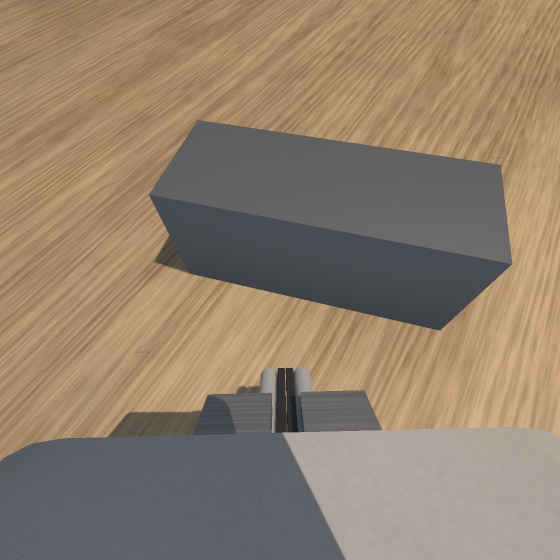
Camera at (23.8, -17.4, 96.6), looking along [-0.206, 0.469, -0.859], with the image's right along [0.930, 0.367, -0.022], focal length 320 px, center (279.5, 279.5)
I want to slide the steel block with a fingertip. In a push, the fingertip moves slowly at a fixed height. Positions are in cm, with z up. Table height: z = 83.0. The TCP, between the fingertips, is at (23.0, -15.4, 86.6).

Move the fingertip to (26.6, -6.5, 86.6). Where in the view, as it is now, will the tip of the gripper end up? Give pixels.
(445, 213)

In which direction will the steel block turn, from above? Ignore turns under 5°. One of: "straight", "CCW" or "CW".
CCW
